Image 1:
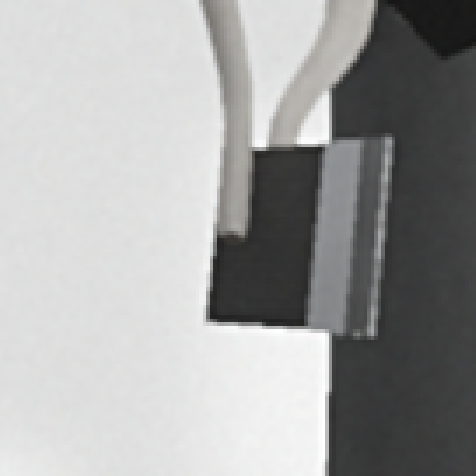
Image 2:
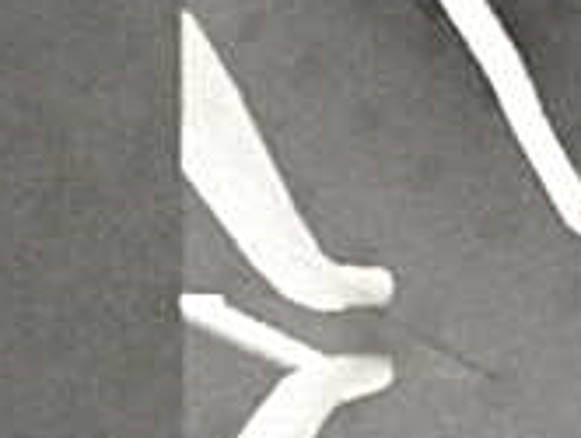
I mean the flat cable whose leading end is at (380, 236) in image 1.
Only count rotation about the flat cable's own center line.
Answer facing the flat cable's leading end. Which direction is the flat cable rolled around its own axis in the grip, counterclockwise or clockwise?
Counterclockwise
